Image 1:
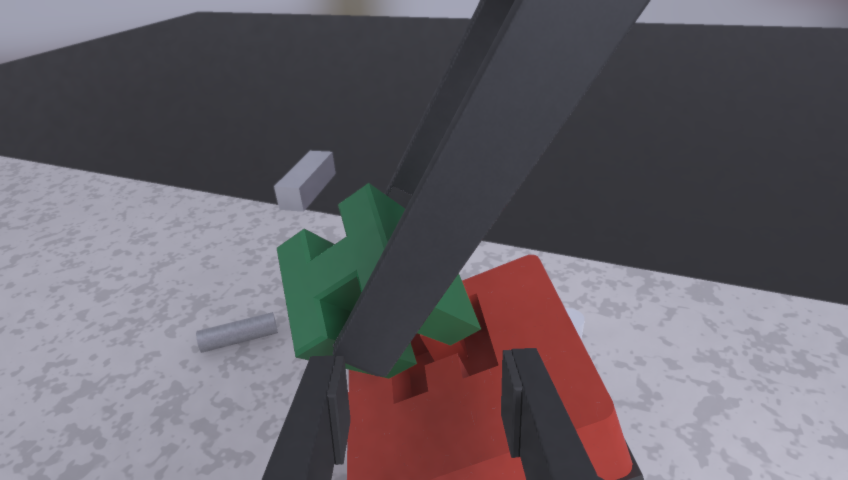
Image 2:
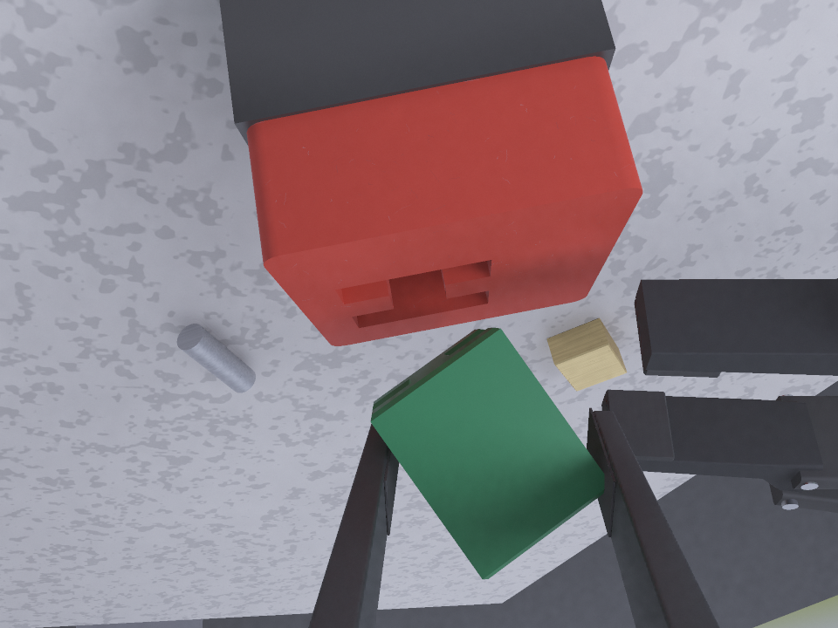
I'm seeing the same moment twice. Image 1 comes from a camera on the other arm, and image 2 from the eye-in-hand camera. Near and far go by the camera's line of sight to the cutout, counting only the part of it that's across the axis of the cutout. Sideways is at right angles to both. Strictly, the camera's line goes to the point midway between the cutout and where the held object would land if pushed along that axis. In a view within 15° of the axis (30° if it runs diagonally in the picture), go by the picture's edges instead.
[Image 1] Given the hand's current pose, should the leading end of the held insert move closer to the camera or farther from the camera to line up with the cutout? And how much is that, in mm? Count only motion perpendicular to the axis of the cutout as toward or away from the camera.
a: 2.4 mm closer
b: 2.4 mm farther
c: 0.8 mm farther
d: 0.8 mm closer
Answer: d
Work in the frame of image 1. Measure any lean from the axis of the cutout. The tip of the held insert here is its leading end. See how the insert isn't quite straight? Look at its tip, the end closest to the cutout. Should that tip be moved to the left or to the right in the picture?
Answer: Left
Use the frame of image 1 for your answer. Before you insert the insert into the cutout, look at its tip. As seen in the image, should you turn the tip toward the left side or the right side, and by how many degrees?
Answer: The left side, 20 degrees
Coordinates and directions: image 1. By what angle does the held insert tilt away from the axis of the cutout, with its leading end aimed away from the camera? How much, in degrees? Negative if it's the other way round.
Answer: 22
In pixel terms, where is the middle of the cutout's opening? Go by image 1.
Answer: (438, 344)
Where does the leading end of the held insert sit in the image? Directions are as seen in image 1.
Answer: (419, 306)
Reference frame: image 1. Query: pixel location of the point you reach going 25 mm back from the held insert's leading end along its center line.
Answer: (380, 289)
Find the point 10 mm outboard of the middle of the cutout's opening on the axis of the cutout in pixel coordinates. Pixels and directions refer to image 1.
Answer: (428, 328)
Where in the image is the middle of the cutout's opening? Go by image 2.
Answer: (418, 297)
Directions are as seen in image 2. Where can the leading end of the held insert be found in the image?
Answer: (428, 367)
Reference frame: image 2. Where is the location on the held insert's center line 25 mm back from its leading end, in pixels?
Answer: (479, 440)
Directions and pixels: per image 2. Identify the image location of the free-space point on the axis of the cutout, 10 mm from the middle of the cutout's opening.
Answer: (424, 330)
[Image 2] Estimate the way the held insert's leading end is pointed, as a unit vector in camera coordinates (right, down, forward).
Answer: [-0.58, -0.82, 0.00]
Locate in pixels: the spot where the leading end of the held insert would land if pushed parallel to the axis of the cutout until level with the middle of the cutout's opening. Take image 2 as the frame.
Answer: (415, 297)
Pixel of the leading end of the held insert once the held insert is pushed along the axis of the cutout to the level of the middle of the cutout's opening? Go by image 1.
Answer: (439, 342)
